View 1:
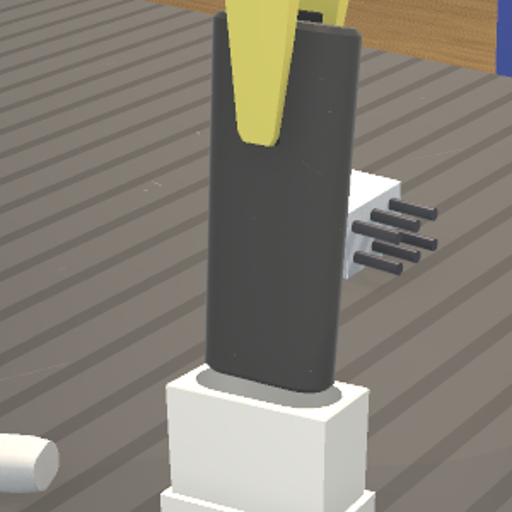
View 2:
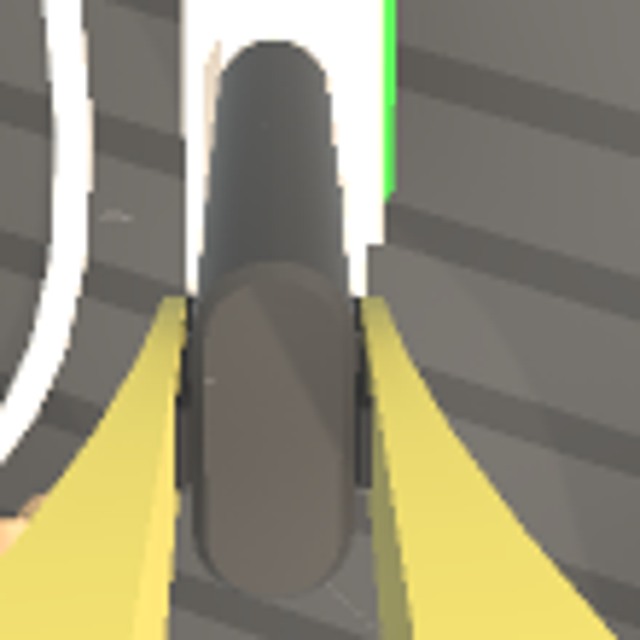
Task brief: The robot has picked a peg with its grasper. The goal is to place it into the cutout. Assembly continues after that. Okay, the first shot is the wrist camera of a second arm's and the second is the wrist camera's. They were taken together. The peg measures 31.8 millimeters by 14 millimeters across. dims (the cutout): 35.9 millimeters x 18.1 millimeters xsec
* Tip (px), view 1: [268, 376]
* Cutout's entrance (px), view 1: [268, 385]
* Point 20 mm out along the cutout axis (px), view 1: [268, 300]
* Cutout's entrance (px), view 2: [274, 153]
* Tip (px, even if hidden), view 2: [273, 158]
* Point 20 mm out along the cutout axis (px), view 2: [262, 204]
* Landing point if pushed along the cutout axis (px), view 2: [274, 153]
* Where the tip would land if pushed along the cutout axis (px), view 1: [268, 385]
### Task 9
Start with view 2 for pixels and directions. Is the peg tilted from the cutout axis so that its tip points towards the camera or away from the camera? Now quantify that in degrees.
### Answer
Towards, 1°
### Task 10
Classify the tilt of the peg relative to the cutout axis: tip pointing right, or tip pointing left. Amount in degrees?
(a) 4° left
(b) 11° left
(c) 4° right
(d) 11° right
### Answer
a
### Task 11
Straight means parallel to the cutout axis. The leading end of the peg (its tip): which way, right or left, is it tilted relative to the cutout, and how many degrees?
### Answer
Left, 4°
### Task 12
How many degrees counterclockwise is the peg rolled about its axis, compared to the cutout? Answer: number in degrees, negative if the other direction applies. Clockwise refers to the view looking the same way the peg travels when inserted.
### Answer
-1
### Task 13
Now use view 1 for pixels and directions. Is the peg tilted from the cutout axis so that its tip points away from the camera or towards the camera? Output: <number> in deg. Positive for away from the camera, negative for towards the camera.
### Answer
-3
